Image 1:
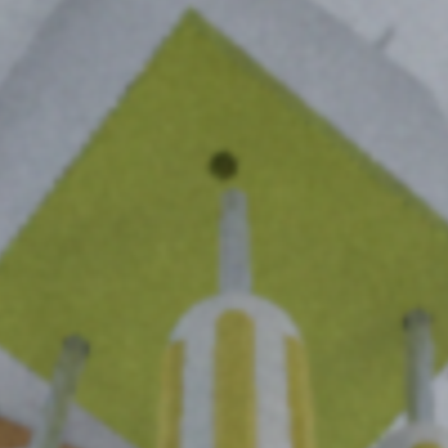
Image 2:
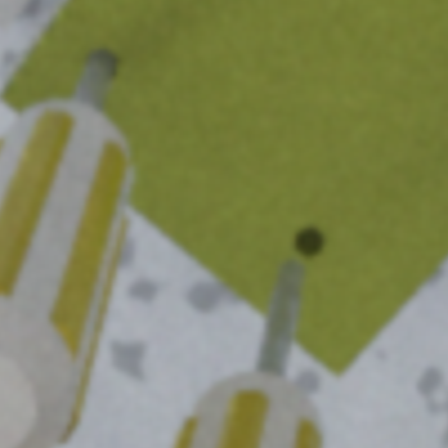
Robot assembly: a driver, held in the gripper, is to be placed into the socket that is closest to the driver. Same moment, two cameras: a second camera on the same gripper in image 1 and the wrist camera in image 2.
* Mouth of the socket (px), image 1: (223, 165)
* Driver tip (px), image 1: (233, 200)
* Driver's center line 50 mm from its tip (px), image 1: (235, 341)
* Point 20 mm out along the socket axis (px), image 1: (213, 214)
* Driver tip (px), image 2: (292, 271)
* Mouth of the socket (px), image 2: (309, 242)
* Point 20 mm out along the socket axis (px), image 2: (309, 289)
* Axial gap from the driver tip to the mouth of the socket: 13.6 mm
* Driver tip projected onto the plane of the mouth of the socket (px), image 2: (293, 239)
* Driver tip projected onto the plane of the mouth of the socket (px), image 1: (239, 168)
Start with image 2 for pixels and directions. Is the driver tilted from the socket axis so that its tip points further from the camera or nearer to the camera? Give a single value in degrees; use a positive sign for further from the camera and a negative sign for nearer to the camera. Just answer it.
-1
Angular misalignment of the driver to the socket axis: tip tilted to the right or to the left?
Right
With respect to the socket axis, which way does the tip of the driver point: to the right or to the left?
Right
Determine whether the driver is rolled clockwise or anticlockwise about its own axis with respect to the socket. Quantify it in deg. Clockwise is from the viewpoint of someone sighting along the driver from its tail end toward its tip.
Can't tell exactly from this view: probably between 28° clockwise and 10° anticlockwise. A closer look or another angle would help.
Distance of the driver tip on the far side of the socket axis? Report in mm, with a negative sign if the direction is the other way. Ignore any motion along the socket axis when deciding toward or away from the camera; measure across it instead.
-0.4
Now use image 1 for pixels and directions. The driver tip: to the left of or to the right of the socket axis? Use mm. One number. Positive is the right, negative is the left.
2.3
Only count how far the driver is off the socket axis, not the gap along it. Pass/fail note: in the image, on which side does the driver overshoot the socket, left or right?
Right
